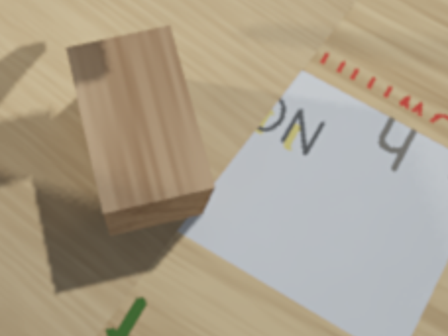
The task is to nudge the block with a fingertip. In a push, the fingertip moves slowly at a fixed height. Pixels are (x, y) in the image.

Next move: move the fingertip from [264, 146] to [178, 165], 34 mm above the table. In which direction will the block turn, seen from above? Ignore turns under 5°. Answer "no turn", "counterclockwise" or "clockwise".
clockwise
